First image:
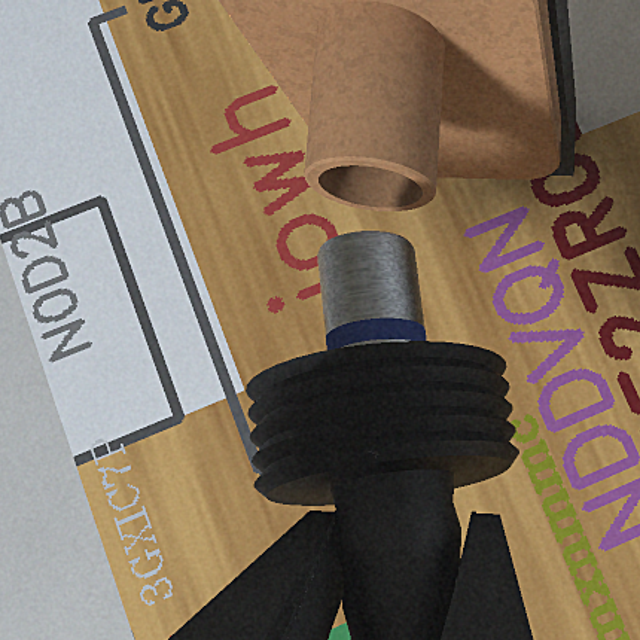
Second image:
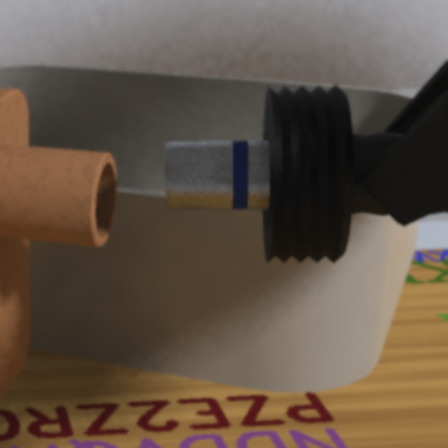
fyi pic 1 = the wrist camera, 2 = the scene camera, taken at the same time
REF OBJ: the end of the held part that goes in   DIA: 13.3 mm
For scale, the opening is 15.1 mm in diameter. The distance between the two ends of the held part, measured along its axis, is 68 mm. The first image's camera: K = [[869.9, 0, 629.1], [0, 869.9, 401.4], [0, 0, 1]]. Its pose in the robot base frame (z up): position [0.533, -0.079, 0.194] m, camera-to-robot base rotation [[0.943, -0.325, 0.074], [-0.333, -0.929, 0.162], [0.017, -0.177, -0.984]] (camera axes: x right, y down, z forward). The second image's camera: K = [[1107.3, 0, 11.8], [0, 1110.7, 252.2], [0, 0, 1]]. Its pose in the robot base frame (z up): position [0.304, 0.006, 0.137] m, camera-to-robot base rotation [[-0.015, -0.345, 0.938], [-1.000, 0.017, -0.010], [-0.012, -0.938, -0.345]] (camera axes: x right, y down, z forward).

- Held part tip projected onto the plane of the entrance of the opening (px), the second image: [108, 171]
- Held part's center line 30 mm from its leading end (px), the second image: [322, 174]
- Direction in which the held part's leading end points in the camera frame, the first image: [-0.17, -0.96, 0.21]

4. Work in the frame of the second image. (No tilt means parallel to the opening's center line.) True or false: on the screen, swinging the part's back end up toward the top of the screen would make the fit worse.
True

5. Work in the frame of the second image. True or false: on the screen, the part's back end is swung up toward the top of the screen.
True

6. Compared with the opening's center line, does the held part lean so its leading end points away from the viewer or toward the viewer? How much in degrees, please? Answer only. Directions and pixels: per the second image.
Toward, 10°

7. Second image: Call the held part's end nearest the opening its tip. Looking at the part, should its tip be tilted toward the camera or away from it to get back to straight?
away
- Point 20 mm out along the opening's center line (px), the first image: [361, 316]
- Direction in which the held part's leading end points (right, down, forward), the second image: [-0.99, 0.00, 0.16]
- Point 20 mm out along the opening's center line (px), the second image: [204, 209]
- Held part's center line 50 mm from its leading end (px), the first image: [408, 606]
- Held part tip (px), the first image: [366, 250]
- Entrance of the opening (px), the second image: [105, 200]
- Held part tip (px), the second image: [166, 175]
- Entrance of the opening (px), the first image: [371, 187]
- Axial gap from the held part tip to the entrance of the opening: 12 mm
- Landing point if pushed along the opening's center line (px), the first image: [372, 171]

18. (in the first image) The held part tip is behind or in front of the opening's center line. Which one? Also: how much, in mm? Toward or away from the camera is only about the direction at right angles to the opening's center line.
In front, 6 mm

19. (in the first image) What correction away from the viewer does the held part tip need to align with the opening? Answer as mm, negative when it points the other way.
6
